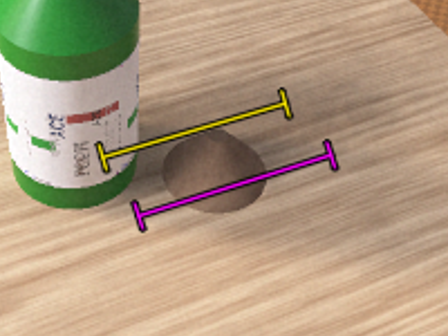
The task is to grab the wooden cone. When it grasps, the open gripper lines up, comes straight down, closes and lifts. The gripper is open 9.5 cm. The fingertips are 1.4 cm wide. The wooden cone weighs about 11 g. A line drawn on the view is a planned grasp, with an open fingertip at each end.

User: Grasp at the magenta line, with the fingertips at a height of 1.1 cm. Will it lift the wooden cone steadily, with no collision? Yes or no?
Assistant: No
